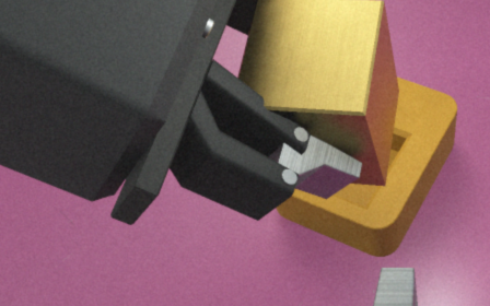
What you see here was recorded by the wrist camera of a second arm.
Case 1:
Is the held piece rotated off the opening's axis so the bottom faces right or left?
Right

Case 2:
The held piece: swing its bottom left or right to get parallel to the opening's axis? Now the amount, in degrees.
Left, 5.7 degrees

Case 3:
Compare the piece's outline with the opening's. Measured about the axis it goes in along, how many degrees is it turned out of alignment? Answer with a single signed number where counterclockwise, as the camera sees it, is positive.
+18.2 degrees

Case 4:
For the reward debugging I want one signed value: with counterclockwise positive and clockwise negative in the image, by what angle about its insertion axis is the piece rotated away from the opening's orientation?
18.2°

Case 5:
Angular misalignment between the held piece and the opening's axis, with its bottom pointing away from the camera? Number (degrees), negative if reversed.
8.4

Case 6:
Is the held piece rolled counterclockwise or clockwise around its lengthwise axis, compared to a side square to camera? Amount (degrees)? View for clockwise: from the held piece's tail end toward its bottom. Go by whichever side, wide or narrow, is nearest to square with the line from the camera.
Clockwise, 27.7 degrees

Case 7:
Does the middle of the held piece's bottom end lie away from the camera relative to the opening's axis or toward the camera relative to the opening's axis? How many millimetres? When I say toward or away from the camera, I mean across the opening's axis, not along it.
Toward, 18.6 mm
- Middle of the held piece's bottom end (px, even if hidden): [340, 134]
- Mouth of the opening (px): [345, 153]
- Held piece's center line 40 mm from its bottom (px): [315, 68]
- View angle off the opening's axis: 37.9 degrees
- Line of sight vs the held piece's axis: 31.9 degrees

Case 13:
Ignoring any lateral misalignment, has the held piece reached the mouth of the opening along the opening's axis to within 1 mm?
No
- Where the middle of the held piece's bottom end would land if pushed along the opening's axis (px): [350, 187]
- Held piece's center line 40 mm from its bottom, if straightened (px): [325, 51]
